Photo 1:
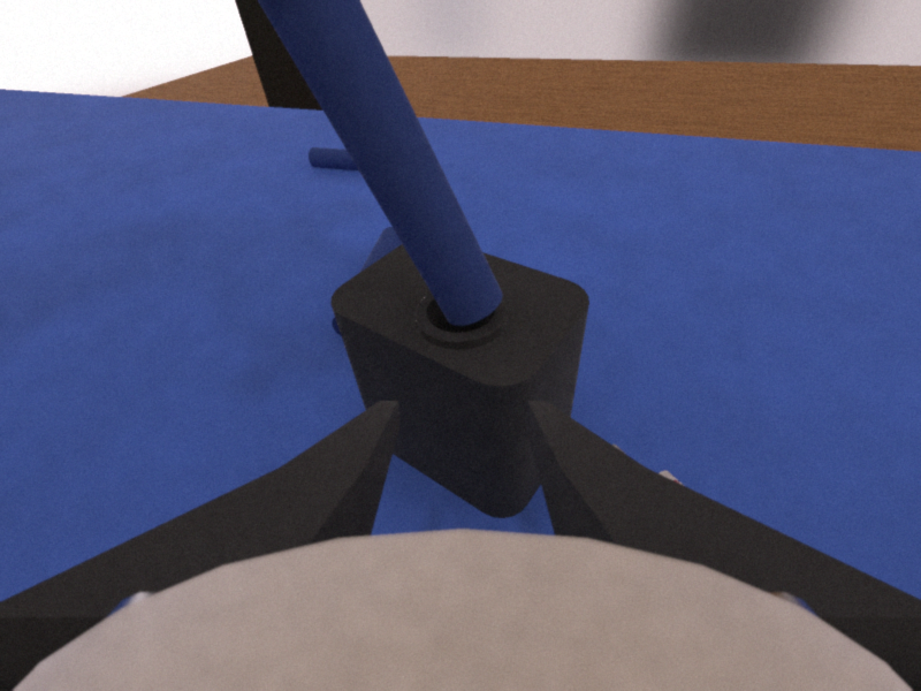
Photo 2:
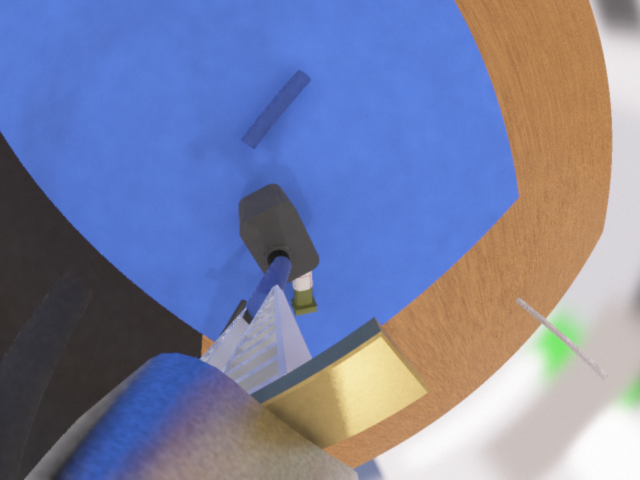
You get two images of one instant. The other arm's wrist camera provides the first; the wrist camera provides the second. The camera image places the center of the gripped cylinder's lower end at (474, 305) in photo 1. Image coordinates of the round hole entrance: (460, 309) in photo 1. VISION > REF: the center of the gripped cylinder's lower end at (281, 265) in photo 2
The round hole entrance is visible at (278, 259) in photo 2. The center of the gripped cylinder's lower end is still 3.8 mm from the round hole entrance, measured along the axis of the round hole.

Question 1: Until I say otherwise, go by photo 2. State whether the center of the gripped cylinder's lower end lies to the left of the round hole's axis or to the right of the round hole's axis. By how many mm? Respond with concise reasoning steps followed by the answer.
Tip at (281, 265), round hole at (278, 259)
Gap along the axis ≈ 3.8 mm
Pushed straight in, it lands at (280, 263)
Its miss has a component of 1.2 px right
Scale that way ≈ 1.04 px/mm
Offset = 1.2 / 1.04 = 1.2 mm
Answer: 1.2 mm right
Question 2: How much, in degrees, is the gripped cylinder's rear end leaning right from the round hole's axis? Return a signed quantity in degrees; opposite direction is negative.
-12
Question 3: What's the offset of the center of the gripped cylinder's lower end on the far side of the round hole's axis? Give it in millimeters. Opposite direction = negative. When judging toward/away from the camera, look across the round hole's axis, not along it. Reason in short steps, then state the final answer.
Photo 2: tip at (281, 265), round hole at (278, 259)
Photo 1: tip at (474, 305), round hole at (460, 309)
Let g be the gap along the axis, d the offset away from photo 2's camera, and s the offset to the right in photo 2
s ≈ 1.2 mm
In photo 2 it looks 6.3 mm out along the axis: 0.51 g + 0.86 d = 6.3
In photo 1 it looks 1.0 mm out along the axis: 0.78 g - 0.47 d + 0.4 s = 1.0
Solving: g = 3.7 mm, d = 5.1 mm
Answer: +5.1
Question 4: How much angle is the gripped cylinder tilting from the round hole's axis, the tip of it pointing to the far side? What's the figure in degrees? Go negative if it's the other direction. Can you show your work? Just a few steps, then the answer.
Tip at (281, 265)
50 mm back along its center line: (273, 282)
If it were straight, that would be at (292, 297)
The difference has a component of 17.0 px to the near side
At about 1.02 px/mm, that's 17.0 / 1.02 = 16.7 mm
Its rear end leans asin(16.7 / 50) = 20° that way, so its tip points to the far side
Answer: +20
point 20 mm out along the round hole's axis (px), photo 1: (456, 255)
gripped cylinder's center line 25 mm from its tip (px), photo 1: (436, 235)
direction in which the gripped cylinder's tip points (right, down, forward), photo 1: [0.43, 0.73, 0.54]
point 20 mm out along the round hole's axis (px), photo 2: (281, 270)
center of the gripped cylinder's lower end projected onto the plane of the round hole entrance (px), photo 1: (474, 314)
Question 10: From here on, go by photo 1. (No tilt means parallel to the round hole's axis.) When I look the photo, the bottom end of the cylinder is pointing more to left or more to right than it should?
right
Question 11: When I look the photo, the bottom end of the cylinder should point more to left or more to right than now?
left
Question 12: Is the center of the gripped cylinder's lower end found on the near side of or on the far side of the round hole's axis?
near side
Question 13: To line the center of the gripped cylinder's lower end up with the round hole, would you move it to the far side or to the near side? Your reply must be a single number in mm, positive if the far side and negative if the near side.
+3.0
